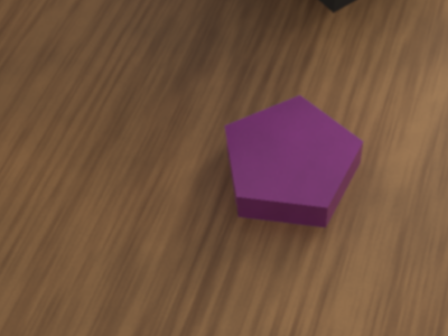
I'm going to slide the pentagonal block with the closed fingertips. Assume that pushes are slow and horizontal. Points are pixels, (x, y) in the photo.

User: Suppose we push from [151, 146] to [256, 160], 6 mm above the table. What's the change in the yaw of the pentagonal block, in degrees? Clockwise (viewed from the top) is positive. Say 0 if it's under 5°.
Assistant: 0
